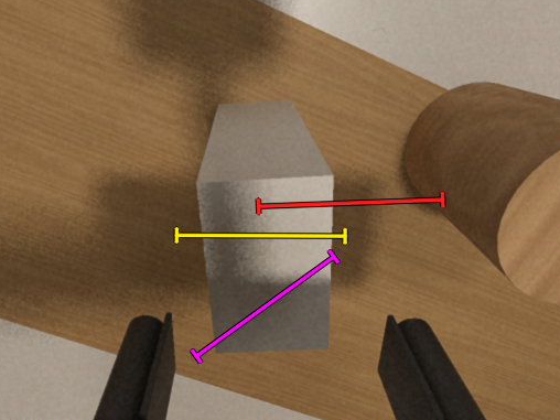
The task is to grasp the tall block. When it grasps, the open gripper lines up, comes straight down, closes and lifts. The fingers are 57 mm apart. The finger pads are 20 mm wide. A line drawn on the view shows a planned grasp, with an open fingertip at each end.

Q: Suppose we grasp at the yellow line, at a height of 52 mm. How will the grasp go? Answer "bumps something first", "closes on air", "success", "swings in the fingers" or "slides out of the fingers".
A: success
